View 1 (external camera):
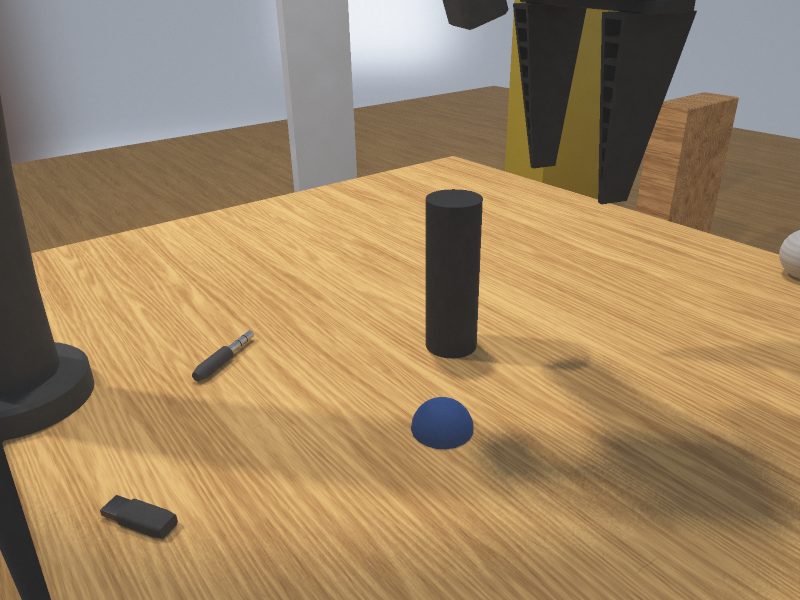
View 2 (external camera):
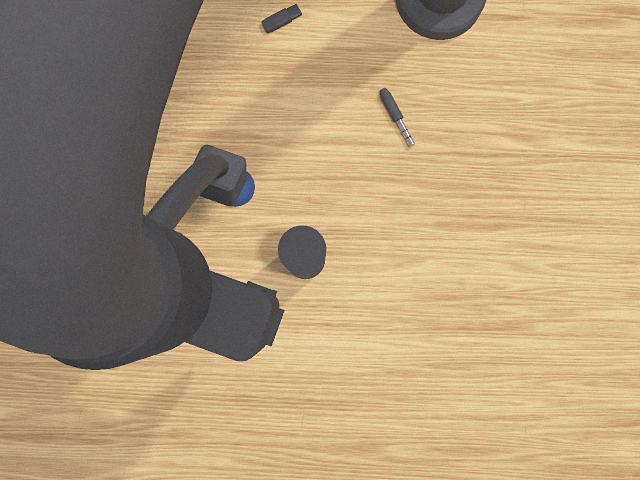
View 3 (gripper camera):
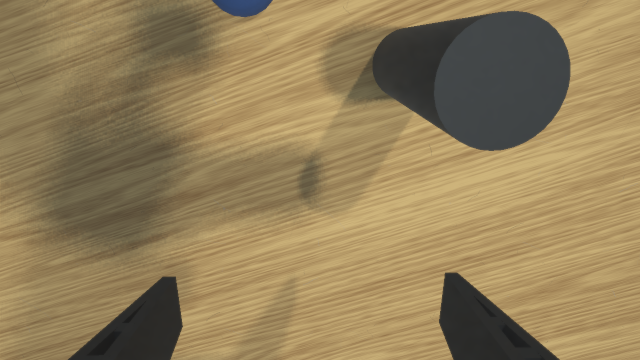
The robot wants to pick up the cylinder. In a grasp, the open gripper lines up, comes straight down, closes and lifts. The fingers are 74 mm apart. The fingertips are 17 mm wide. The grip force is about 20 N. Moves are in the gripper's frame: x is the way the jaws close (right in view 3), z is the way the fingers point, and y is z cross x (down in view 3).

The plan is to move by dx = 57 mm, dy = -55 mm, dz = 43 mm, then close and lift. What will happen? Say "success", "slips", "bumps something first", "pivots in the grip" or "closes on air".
success

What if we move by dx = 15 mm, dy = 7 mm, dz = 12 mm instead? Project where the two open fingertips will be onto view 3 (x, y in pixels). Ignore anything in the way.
[243, 295] and [474, 291]

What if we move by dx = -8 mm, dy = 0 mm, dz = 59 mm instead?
[203, 214] and [378, 213]
